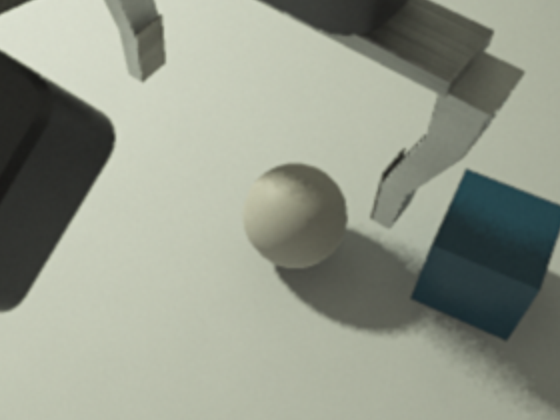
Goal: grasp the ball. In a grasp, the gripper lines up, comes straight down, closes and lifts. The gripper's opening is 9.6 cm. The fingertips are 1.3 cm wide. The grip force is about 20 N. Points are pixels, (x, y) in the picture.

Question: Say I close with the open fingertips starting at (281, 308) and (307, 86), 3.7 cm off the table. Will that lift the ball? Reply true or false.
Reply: false
